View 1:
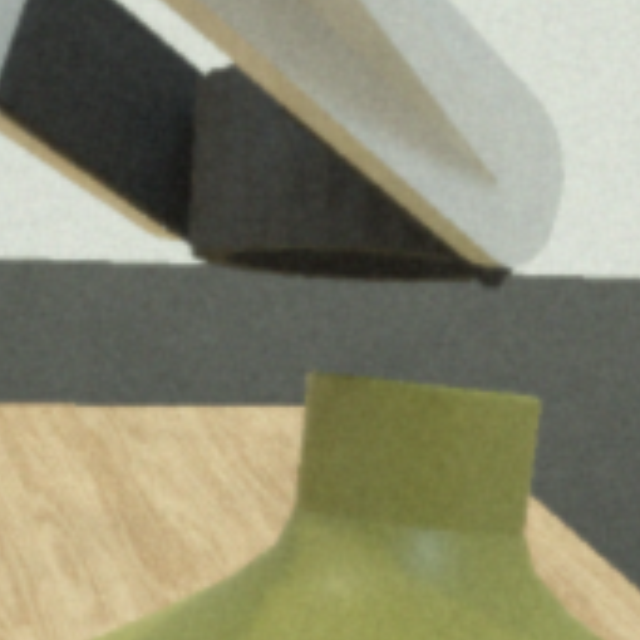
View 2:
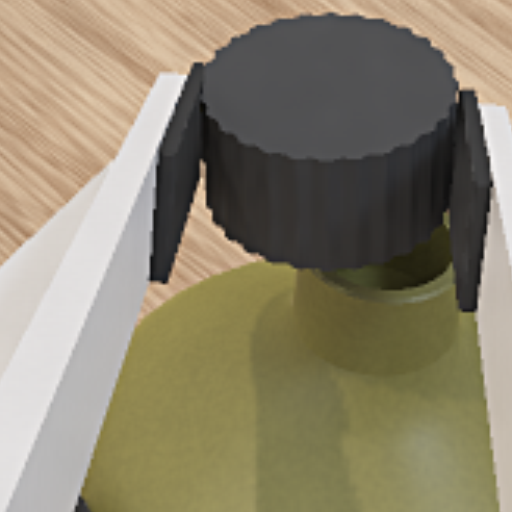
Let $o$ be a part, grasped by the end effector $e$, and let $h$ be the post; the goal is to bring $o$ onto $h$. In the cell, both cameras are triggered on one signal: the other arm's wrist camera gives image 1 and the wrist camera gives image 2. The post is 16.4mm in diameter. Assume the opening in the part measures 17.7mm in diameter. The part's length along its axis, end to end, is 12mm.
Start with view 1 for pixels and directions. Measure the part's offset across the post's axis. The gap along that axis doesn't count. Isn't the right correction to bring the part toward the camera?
Yes

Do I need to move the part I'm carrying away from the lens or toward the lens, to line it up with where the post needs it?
I need to move it toward the lens.

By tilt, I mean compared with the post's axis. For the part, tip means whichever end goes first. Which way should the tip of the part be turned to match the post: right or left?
Left

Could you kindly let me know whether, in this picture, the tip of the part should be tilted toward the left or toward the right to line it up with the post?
The tip should be tilted toward the left.

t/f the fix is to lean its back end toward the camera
true

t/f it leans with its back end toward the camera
false

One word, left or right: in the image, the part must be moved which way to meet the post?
right

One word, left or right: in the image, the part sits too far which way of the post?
left

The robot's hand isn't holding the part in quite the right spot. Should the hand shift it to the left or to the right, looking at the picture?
It should shift it to the right.
